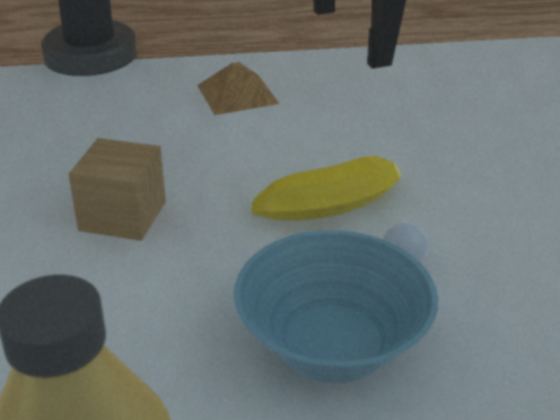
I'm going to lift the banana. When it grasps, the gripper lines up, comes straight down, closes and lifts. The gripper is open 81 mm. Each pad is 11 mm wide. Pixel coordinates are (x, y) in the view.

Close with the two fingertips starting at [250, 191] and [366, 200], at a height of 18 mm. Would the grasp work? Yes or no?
No
